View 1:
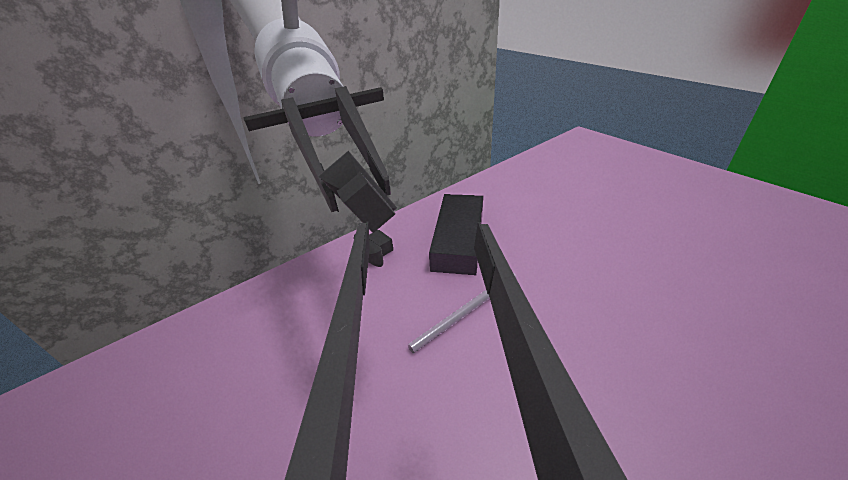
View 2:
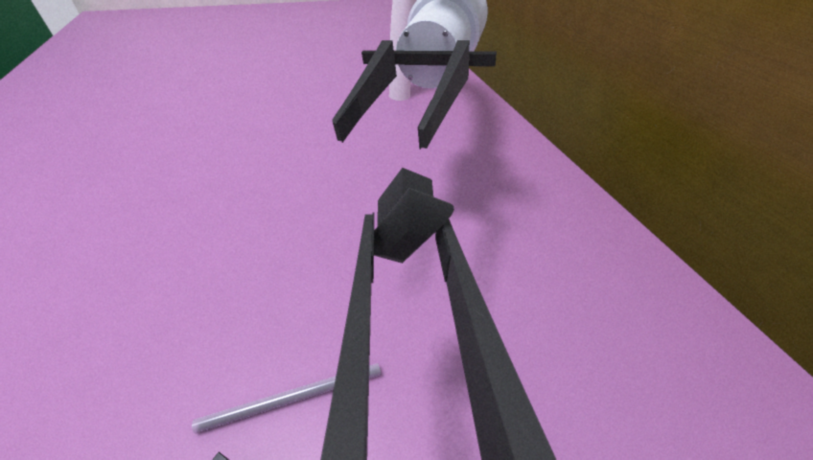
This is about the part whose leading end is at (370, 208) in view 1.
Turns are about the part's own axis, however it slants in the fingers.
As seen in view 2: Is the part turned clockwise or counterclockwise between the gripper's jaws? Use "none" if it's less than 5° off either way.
clockwise
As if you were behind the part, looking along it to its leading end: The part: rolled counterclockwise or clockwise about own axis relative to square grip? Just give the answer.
clockwise
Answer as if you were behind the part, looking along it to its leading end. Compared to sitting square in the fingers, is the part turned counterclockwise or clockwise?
clockwise
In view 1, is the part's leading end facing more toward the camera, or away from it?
toward
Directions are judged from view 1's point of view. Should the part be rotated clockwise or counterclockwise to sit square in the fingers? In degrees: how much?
26° clockwise
